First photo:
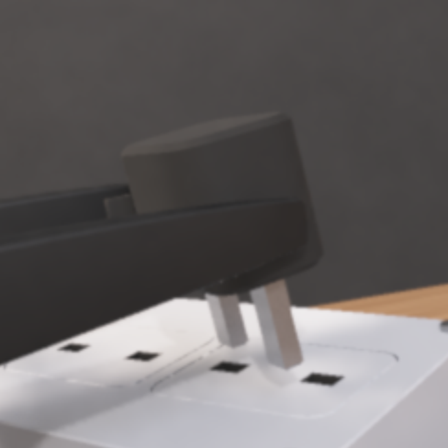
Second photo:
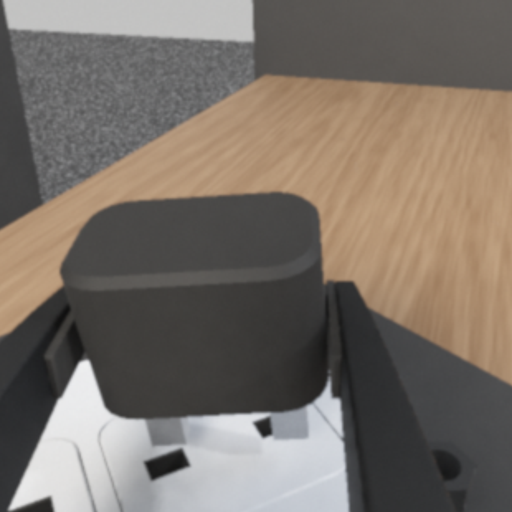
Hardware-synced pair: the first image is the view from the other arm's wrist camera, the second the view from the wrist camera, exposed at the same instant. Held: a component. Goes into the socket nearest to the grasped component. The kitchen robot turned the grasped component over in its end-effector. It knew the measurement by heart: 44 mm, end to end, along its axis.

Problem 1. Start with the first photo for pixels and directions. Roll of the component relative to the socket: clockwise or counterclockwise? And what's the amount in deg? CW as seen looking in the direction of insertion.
clockwise, 27.9°
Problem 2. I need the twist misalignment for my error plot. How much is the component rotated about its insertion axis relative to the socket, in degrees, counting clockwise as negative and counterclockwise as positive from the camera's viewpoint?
-27.9°
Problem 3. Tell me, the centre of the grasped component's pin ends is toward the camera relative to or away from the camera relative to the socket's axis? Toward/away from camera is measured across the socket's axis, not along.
toward
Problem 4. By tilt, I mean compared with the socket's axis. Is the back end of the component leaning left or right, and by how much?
Left, 6.9°
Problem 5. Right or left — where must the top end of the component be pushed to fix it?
It must be pushed to the right.
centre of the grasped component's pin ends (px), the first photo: [259, 353]
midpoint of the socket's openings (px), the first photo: [274, 372]
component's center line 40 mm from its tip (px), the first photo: [205, 151]
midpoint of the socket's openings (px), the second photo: [222, 443]
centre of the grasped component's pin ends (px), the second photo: [231, 435]
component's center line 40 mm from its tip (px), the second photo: [198, 253]
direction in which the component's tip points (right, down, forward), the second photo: [0.07, 0.85, 0.52]
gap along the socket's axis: 5.8 mm
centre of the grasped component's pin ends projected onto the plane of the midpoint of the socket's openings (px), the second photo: [232, 458]
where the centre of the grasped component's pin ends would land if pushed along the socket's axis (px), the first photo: [262, 381]
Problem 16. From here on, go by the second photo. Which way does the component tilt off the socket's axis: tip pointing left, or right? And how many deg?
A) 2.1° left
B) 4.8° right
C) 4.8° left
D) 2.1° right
B
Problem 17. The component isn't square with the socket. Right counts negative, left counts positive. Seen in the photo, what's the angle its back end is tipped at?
4.8°
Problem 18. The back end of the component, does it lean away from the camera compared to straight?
No
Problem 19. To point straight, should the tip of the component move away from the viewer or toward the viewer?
toward
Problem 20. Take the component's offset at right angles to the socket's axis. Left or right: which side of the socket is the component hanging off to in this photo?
right
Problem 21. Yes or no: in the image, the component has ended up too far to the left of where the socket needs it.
No
